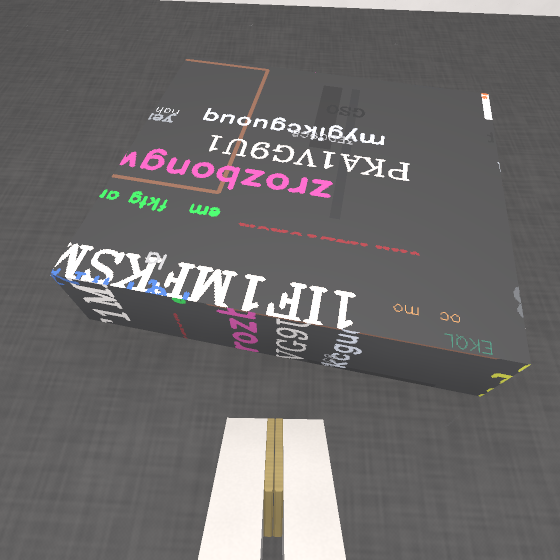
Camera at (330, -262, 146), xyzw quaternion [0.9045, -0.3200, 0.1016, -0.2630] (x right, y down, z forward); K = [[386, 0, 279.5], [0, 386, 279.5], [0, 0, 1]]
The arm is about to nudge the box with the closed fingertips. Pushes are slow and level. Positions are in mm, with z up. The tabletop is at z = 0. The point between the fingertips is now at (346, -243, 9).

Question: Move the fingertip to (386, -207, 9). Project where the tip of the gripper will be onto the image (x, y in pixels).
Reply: (295, 299)

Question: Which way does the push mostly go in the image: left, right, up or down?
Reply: up

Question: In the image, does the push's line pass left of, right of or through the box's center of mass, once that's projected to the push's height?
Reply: Through it

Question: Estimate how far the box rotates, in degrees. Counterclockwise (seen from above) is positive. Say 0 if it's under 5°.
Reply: 0

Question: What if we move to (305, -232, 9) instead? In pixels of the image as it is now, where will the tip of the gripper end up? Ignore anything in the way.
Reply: (150, 497)

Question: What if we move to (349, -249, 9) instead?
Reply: (293, 448)
